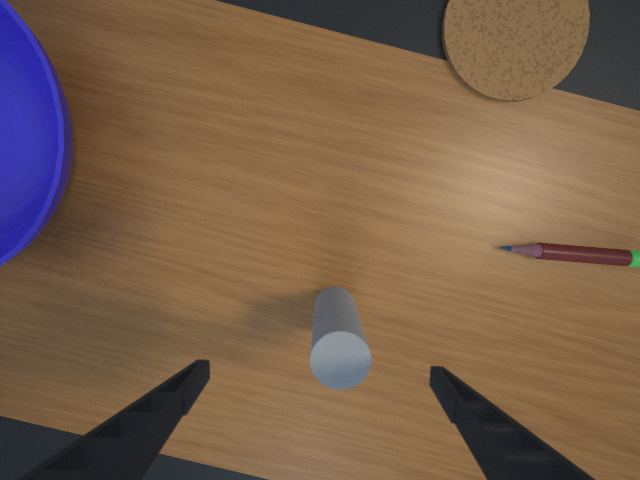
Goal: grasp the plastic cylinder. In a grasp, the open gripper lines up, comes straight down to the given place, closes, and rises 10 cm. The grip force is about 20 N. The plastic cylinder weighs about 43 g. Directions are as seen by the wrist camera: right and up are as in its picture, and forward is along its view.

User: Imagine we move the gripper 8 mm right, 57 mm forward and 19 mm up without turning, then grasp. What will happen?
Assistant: It slips out as the fingers close.

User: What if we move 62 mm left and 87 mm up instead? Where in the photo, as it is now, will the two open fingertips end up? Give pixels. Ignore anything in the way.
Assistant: [59, 157] and [278, 162]

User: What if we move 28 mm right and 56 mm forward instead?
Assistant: [289, 331] and [446, 336]

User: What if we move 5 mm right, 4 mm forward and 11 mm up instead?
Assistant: [224, 339] and [437, 345]

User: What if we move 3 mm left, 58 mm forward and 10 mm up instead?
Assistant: [238, 313] and [392, 317]

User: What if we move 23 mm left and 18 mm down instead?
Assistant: [154, 411] and [373, 418]

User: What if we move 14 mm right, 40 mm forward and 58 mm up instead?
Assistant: [260, 231] and [430, 235]

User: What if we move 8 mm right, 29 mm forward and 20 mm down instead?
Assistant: [244, 386] and [425, 391]

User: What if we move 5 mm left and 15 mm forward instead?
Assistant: [210, 356] and [408, 362]
